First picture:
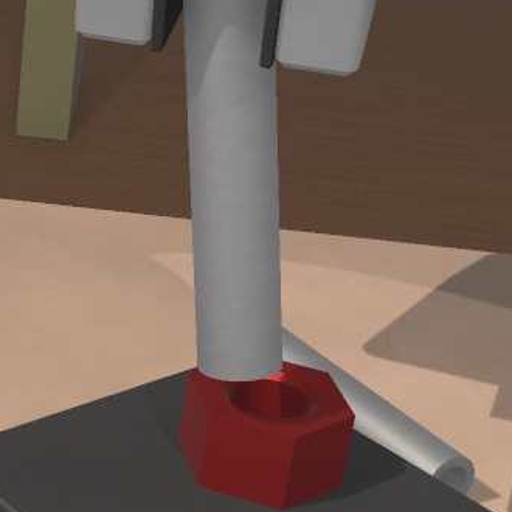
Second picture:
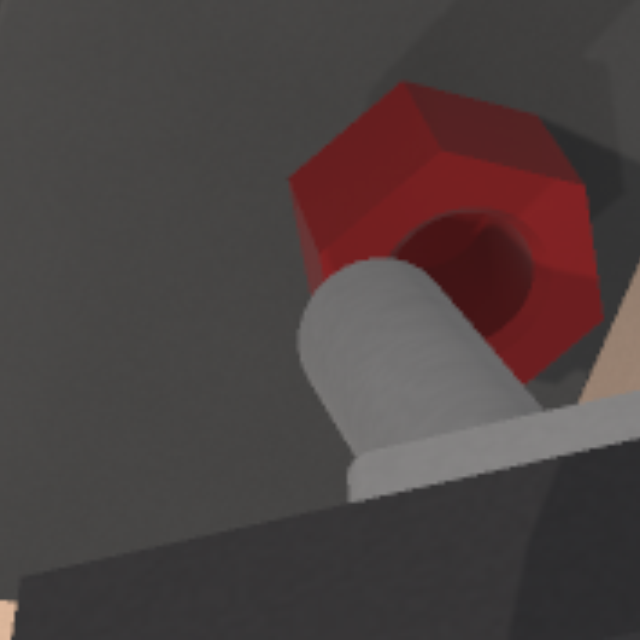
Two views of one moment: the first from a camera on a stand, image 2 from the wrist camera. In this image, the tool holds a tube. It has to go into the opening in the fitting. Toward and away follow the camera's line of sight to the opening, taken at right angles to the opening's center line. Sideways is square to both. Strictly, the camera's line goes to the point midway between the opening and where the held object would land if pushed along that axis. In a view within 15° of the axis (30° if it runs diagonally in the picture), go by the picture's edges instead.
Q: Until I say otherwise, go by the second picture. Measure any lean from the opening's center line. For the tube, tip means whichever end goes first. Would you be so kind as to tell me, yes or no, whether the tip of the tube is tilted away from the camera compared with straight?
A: Yes
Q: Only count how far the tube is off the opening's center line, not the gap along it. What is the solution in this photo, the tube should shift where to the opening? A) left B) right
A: B
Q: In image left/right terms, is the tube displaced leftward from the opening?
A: Yes
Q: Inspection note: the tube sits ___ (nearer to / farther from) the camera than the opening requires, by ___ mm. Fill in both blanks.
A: Nearer to, 5.9 mm
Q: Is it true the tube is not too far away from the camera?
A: Yes
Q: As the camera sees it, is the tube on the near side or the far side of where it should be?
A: the near side
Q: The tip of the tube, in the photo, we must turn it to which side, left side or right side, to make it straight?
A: right
